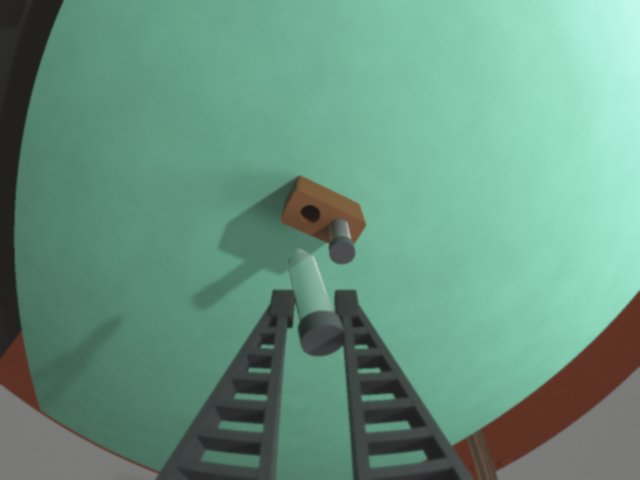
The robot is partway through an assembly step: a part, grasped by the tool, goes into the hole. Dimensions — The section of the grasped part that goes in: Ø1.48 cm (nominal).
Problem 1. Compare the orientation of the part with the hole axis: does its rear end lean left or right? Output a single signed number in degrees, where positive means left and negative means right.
-11

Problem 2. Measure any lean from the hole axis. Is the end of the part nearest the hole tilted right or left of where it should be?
left

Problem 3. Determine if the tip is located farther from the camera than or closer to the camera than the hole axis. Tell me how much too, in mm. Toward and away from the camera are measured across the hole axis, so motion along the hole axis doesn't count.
7.9 mm closer

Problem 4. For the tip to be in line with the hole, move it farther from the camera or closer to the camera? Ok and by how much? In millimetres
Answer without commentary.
7.9 mm farther

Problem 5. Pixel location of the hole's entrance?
(310, 214)

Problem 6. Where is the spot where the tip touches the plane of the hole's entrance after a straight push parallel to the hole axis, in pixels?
(302, 204)

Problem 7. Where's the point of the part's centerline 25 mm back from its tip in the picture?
(305, 277)

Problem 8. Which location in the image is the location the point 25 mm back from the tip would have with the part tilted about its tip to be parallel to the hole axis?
(295, 277)

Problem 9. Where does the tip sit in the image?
(298, 251)
